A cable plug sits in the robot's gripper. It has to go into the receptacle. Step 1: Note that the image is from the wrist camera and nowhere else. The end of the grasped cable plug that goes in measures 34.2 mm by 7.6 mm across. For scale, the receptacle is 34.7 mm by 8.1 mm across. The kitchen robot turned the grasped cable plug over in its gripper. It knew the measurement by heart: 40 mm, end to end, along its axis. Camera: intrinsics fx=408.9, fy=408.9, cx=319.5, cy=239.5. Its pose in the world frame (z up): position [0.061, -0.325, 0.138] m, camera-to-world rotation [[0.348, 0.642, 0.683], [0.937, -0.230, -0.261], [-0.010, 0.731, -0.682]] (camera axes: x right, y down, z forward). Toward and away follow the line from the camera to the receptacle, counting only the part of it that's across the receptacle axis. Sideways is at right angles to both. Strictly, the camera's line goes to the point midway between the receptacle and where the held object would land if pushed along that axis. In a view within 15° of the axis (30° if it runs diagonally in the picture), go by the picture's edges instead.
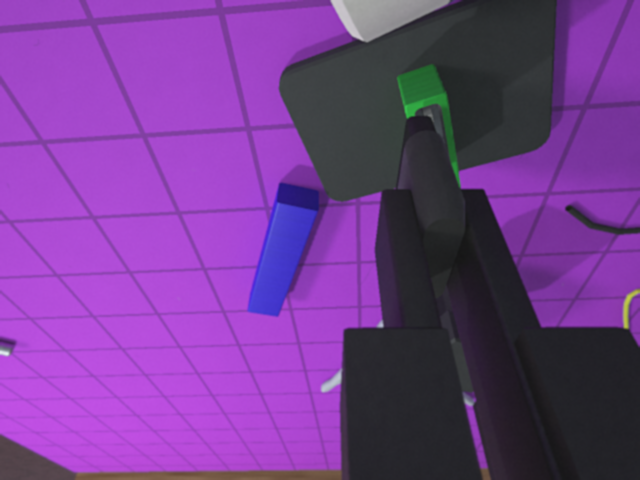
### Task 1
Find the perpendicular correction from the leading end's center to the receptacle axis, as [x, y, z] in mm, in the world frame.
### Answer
[3.5, 8.4, 0.0]

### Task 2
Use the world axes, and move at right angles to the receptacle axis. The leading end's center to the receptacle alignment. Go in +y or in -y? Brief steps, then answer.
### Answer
Move right ≈ 8.3 mm, along [-0.04, 1.00, 0.00]
Move away from the camera ≈ 3.8 mm, along [1.00, 0.04, 0.00]
y: 8.3 × 1.0 + 3.8 × 0.04 = 8.5 mm
Answer: +y

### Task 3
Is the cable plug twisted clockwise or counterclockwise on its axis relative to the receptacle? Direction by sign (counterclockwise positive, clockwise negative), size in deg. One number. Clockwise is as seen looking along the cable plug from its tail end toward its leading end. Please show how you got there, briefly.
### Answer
Across its leading end, its midline runs from (398,164) to (423,164)
Matched to the receptacle, that would run from (399,168) to (423,161)
So it's rolled about 19° clockwise
Answer: -19

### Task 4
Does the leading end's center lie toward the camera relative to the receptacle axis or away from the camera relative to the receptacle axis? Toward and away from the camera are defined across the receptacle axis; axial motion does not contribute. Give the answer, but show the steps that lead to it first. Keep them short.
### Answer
Leading end at (411,164), receptacle at (435,152)
Gap along the axis ≈ 7.4 mm
Pushed straight in, it lands at (407,151)
Its miss has a component of 9.5 px toward the camera
Scale that way ≈ 2.48 px/mm
Offset = 9.5 / 2.48 = 3.8 mm
Answer: toward

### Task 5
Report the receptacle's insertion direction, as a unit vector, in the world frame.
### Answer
[0.00, 0.00, -1.00]

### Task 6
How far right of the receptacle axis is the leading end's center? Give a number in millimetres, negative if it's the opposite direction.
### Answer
-8.3

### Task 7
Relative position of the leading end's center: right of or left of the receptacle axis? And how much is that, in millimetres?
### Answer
left, 8.3 mm

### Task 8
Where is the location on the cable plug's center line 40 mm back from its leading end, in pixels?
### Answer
(434,263)

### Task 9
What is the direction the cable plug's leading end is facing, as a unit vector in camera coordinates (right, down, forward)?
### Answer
[0.01, -0.73, 0.68]

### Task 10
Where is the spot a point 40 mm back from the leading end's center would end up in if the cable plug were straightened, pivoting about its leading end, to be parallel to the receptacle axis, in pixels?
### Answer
(434,263)
